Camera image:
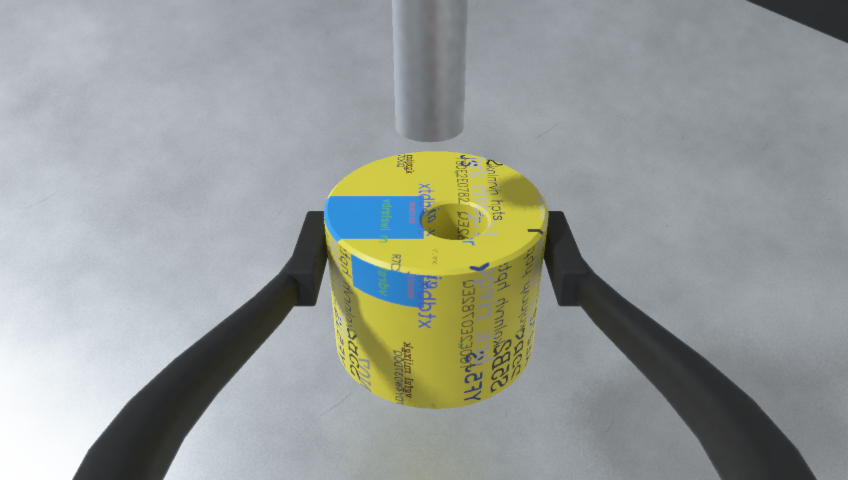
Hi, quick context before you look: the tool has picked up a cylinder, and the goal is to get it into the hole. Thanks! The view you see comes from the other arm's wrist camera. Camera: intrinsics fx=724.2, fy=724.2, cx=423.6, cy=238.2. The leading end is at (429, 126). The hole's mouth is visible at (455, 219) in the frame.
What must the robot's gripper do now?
Shift the cylinder 6.1 mm right and 3.1 mm towards the camera. Then slide it straight in.
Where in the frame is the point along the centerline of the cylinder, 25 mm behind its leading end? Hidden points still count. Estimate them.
(430, 11)
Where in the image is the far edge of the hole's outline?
(454, 201)
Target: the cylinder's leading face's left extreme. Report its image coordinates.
(395, 125)
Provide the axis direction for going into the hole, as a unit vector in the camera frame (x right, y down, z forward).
[0.00, 0.82, 0.58]
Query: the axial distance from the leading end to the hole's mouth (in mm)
22.2 mm
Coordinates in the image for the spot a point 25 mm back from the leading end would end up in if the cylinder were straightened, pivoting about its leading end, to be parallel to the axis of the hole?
(430, 11)
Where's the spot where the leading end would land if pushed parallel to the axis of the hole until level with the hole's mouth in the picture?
(429, 211)
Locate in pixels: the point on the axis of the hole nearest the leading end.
(457, 133)
